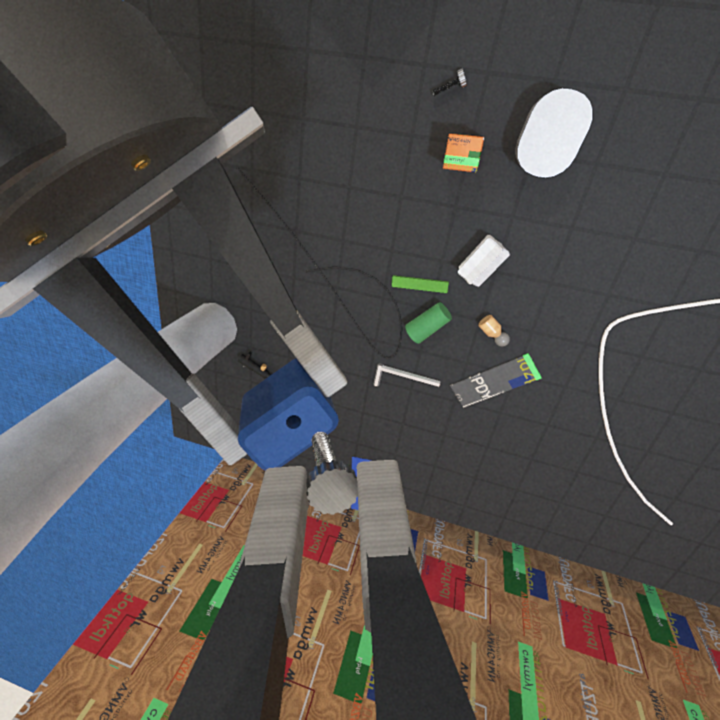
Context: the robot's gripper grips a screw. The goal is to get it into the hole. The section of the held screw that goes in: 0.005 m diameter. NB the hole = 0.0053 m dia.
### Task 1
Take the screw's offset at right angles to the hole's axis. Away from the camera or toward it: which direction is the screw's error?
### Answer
Toward the camera.

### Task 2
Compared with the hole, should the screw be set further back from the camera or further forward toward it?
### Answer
Further back

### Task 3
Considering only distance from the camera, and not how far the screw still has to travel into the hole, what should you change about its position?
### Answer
Move it farther from the camera

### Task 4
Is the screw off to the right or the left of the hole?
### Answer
It's off to the right.

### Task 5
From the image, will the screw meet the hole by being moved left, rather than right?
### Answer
Yes

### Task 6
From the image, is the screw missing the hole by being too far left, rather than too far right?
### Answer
No
